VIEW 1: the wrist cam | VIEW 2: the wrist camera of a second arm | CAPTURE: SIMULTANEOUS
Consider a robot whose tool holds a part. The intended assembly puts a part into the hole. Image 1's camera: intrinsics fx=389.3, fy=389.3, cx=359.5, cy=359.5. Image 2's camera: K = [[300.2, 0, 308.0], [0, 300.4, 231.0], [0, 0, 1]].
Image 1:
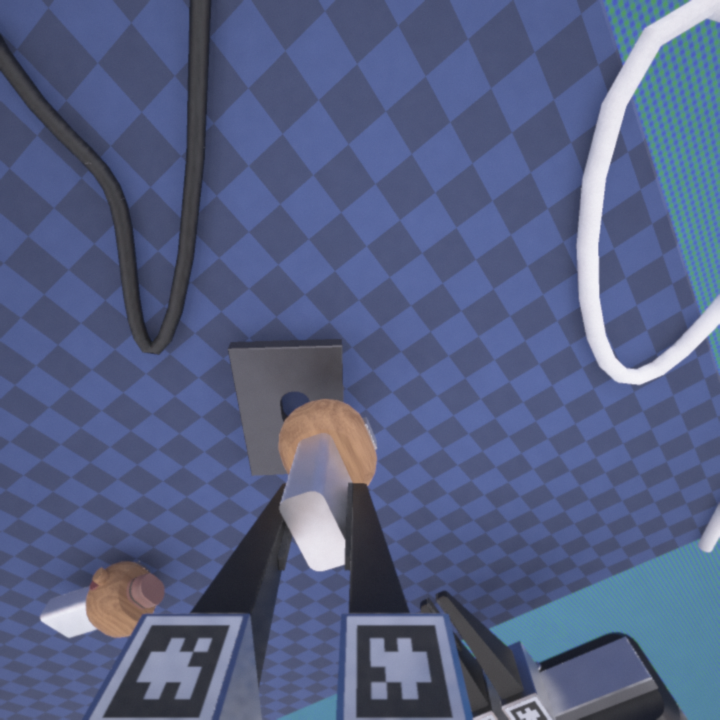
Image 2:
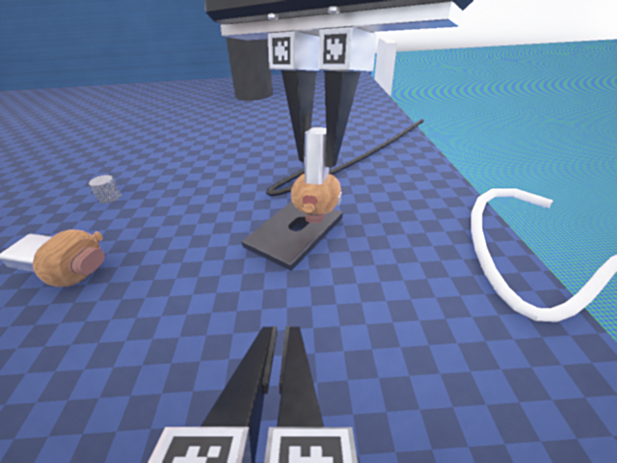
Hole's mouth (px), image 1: [295, 410]
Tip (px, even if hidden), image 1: [331, 427]
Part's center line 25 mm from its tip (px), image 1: [326, 463]
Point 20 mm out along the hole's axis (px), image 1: [291, 444]
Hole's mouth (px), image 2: [299, 223]
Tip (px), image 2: [315, 217]
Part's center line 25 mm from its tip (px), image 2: [316, 180]
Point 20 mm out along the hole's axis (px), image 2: [297, 199]
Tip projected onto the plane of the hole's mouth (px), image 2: [315, 230]
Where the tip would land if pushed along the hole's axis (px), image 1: [331, 409]
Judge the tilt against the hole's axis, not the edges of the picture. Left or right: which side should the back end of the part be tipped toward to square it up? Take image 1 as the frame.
Right
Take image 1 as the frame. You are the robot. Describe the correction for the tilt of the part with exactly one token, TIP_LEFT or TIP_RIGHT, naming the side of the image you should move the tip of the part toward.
TIP_LEFT
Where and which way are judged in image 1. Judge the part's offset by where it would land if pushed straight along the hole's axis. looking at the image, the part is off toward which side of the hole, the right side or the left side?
the right side
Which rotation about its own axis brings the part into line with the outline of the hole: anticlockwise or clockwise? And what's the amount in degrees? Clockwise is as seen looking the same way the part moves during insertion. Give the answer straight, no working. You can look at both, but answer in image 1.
21 degrees clockwise
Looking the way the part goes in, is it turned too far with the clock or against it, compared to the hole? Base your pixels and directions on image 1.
Against it
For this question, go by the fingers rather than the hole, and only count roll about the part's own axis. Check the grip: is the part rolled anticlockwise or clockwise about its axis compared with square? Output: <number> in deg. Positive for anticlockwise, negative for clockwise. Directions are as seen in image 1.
21
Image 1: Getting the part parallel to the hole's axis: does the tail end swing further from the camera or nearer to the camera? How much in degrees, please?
12 degrees further
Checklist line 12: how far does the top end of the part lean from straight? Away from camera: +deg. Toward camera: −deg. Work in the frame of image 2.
12°
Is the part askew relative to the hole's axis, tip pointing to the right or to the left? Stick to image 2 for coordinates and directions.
Left
